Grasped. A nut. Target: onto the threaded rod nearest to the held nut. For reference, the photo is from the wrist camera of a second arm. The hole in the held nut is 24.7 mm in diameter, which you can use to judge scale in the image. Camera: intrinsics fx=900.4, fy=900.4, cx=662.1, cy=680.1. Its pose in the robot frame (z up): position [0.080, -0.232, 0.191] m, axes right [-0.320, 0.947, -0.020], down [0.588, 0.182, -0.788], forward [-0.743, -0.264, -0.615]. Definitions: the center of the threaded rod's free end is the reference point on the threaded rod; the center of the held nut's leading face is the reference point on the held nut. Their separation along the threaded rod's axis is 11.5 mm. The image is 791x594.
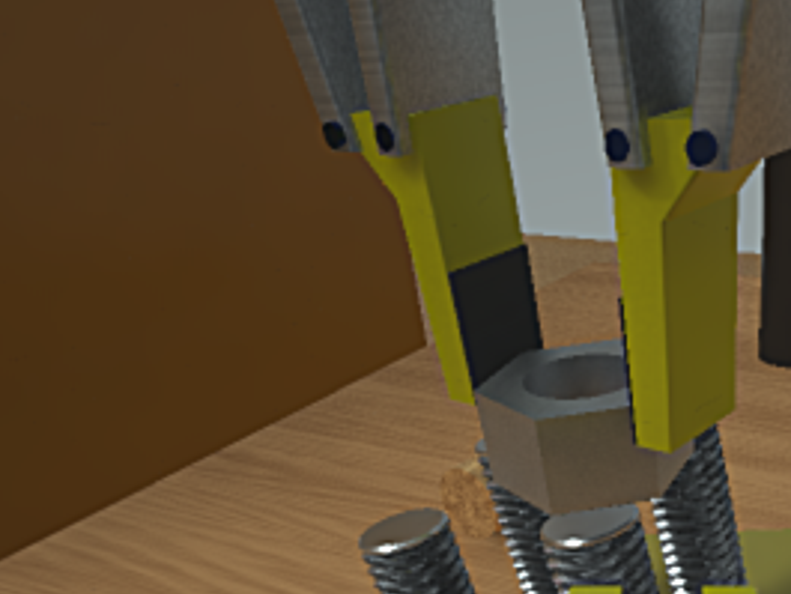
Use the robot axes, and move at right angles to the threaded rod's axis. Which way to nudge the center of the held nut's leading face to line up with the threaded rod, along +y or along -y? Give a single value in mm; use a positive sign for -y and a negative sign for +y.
4.3
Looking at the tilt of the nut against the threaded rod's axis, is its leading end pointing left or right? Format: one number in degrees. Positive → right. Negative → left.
-6.6
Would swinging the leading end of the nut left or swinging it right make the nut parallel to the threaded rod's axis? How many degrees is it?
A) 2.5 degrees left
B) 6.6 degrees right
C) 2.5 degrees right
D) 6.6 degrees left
B
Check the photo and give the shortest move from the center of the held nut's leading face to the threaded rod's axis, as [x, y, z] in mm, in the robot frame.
[1.0, -4.3, -0.9]
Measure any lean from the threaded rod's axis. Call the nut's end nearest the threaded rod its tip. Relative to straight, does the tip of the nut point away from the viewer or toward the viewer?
away
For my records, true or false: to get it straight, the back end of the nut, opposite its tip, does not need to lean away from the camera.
False
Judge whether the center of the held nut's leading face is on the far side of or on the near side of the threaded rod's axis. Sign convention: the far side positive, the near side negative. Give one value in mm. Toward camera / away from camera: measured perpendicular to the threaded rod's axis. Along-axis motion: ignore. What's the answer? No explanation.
-1.2
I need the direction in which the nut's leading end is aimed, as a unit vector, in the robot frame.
[-0.04, 0.05, -1.00]
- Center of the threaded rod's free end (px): x=588, y=518
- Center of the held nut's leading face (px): x=594, y=467
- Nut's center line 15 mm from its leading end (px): x=585, y=401
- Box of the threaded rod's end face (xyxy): [542, 497, 635, 541]
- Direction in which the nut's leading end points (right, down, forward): [0.08, 0.77, 0.63]
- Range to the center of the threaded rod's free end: 20.8 cm
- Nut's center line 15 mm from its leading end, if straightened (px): x=576, y=400
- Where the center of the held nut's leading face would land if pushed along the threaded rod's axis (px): x=607, y=515
